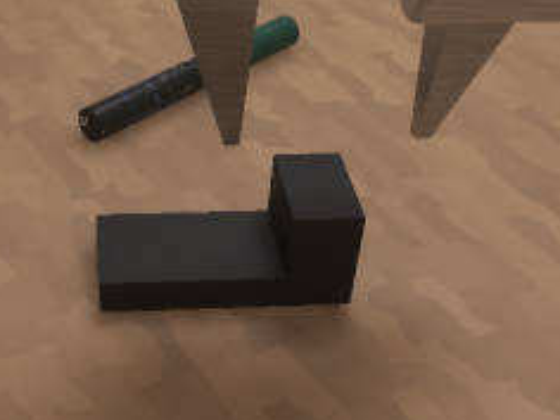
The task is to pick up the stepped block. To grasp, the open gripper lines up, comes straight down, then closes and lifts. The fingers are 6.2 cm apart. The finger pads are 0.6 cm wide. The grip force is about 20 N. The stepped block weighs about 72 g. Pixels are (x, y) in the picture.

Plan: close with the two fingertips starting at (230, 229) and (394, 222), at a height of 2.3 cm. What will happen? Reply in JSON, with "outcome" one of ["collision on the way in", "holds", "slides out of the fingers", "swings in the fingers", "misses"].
{"outcome": "holds"}
